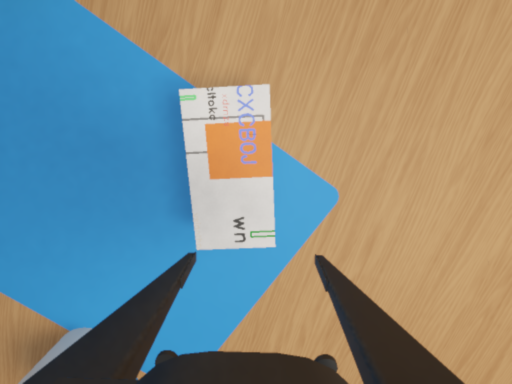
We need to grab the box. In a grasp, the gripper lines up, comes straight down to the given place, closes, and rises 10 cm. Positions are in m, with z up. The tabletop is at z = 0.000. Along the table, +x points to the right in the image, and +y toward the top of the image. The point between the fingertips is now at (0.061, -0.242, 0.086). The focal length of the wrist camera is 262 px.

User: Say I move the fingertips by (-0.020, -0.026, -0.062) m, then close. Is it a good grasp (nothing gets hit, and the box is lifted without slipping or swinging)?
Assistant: No.
